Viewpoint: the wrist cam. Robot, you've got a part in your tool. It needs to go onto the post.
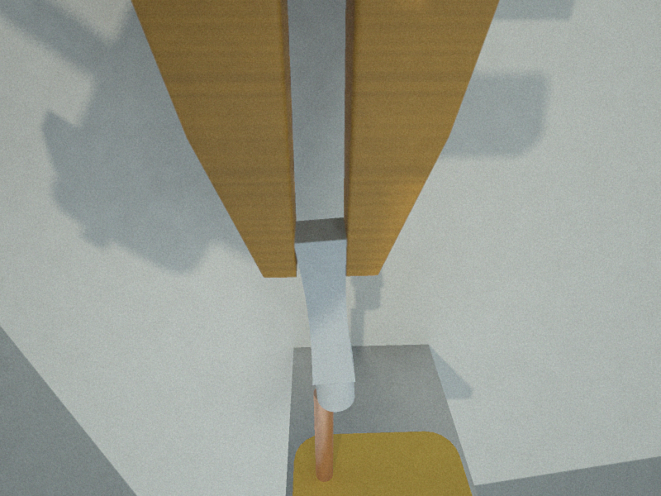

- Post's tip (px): (323,392)
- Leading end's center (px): (336,396)
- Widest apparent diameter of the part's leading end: 37 px
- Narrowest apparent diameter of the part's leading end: 30 px
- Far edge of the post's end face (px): (323,385)
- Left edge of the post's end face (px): (313,392)
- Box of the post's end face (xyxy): [313, 385, 333, 400]
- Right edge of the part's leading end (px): (354,395)
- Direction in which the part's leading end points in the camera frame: [0.07, 0.86, 0.51]
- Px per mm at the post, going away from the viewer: 2.5
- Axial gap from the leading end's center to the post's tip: 2 mm
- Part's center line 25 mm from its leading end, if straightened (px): (336,336)
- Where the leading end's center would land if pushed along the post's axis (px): (336,401)
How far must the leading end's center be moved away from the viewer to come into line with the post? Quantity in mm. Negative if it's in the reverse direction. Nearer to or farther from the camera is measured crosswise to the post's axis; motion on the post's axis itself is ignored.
3
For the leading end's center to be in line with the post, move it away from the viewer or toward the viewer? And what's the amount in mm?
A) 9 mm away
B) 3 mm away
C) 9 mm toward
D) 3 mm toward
B
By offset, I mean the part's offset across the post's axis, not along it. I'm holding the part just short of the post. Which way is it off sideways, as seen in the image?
Right.
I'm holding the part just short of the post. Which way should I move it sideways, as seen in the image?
Left.
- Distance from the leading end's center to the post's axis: 5 mm
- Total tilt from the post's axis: 4 degrees
